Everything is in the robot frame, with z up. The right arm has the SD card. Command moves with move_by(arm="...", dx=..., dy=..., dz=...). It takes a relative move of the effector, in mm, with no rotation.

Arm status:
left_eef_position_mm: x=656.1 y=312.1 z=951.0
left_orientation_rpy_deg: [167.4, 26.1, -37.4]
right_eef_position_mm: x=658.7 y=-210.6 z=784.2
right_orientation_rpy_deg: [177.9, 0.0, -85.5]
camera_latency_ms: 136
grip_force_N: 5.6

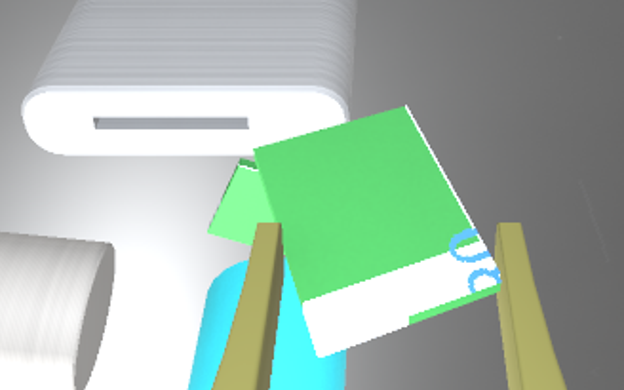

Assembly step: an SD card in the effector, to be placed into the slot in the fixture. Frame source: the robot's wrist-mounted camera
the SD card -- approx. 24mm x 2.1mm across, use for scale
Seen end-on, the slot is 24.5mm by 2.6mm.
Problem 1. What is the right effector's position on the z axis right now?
784.2

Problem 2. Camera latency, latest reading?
136 ms

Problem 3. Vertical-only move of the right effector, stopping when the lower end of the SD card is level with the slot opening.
move_by(arm="right", dx=0.0, dy=0.0, dz=-5.9)
